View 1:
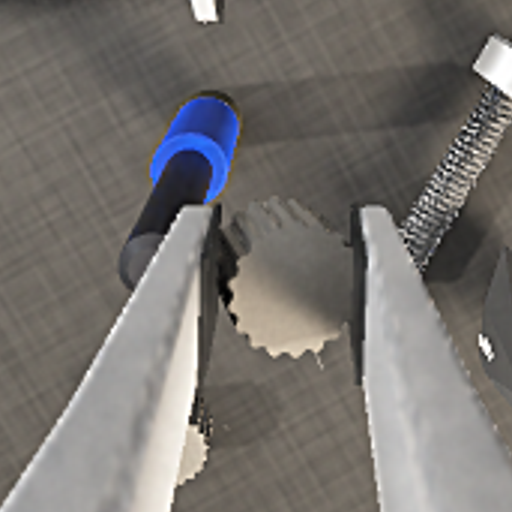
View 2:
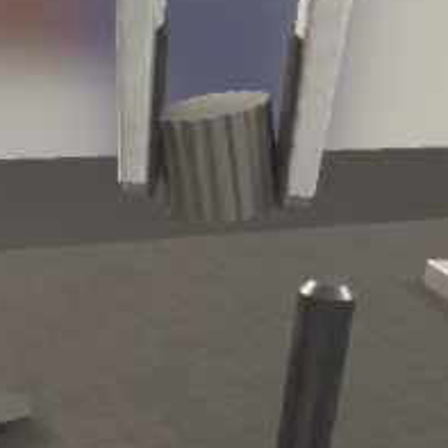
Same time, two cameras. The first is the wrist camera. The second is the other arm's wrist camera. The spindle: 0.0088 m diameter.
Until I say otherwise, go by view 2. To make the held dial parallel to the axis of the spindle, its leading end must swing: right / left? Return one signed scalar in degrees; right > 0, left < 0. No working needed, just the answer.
-12

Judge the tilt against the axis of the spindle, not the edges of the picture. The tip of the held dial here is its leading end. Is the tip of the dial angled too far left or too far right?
Too far right

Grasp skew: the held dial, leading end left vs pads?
no

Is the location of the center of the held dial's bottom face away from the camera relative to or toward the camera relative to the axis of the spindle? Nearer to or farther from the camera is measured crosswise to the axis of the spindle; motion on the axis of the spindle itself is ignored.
toward

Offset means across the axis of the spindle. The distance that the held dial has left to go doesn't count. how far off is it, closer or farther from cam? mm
closer, 7 mm

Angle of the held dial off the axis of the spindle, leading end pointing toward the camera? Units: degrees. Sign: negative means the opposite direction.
-5

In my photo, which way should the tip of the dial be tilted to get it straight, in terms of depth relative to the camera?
Toward the camera

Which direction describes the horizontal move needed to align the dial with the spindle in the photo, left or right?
Right

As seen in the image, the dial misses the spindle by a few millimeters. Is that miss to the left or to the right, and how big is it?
To the left, 16 mm
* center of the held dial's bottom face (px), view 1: (273, 258)
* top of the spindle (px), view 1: (149, 269)
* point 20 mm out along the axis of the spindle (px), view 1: (124, 330)
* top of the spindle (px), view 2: (329, 280)
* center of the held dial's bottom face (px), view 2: (224, 205)
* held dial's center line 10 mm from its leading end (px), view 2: (215, 131)
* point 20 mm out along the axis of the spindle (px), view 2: (351, 139)
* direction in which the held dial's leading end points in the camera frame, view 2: [0.16, 0.83, 0.53]
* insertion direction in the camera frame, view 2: [-0.07, 0.87, 0.49]
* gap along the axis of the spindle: 11 mm
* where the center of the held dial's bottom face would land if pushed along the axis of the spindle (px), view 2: (217, 282)
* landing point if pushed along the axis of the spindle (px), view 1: (275, 230)
